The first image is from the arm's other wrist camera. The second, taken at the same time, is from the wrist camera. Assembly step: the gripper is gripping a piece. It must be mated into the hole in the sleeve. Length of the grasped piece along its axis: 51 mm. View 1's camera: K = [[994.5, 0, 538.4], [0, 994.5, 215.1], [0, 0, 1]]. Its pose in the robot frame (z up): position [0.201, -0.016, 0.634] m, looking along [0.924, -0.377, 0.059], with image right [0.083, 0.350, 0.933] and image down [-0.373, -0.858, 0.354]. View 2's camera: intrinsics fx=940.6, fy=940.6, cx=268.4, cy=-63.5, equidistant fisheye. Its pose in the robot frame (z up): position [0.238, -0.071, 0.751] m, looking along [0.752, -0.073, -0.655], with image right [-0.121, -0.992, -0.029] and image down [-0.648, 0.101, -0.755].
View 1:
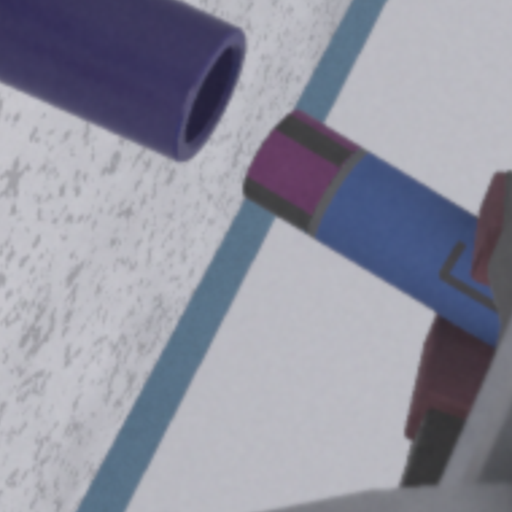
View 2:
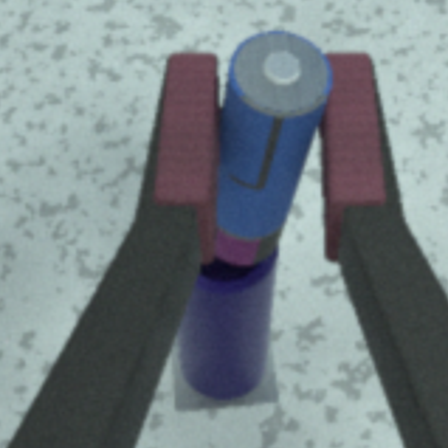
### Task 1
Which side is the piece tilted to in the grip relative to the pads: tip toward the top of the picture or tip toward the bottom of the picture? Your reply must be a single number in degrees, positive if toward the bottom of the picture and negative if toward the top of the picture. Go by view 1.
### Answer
-8
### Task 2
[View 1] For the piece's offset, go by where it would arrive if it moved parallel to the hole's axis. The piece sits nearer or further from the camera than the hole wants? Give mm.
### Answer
Nearer, 2 mm.
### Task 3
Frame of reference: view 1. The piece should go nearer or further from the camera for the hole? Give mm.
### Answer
Further, 2 mm.
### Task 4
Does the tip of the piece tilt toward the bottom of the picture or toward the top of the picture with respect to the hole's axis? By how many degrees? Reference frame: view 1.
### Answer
Up, 7°
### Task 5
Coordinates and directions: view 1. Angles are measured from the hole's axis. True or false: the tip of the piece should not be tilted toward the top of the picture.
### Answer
True
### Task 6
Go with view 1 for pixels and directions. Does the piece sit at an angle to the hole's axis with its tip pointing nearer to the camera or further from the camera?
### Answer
Further
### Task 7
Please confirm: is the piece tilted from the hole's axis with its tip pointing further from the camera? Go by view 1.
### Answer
Yes
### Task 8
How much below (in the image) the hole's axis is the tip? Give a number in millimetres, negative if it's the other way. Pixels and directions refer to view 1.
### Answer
4
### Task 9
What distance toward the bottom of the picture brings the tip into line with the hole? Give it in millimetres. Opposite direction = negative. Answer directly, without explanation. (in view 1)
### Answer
-4
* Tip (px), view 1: x=270, y=152
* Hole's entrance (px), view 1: x=213, y=97
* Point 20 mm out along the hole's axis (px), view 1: x=346, y=157
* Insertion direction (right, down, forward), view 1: [-0.90, -0.42, -0.09]
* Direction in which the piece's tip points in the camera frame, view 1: [-0.86, -0.52, -0.01]
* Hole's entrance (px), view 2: x=224, y=246
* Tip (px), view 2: x=241, y=229
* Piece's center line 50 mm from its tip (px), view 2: x=281, y=71
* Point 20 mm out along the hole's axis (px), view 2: x=225, y=187
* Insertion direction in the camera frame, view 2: [-0.04, 0.76, 0.65]
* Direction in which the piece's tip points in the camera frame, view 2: [-0.13, 0.68, 0.72]
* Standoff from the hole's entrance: 11 mm
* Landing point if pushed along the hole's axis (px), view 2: x=240, y=258
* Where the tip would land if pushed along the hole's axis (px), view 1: x=199, y=119
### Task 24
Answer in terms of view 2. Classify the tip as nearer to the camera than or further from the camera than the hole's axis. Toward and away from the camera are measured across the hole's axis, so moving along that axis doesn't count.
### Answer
Nearer
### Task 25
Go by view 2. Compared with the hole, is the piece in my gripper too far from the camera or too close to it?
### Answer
It's too close to the camera.
